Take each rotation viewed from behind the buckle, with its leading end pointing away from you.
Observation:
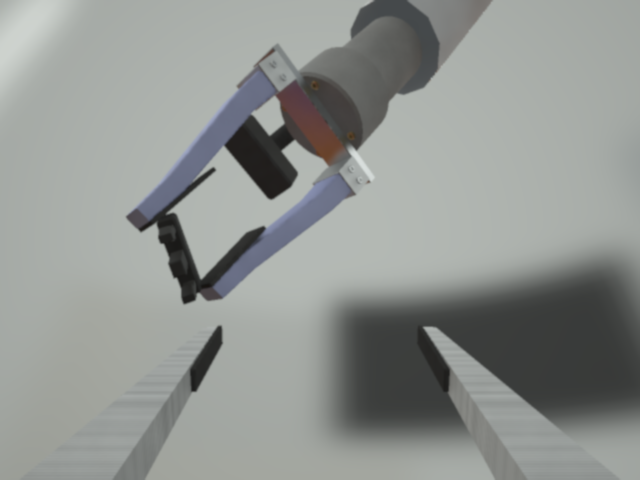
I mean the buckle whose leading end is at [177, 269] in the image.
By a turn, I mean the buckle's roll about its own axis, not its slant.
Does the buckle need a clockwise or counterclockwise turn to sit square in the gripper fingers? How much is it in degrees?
Clockwise, 22°
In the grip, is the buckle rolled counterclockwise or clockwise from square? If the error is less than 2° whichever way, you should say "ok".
Counterclockwise
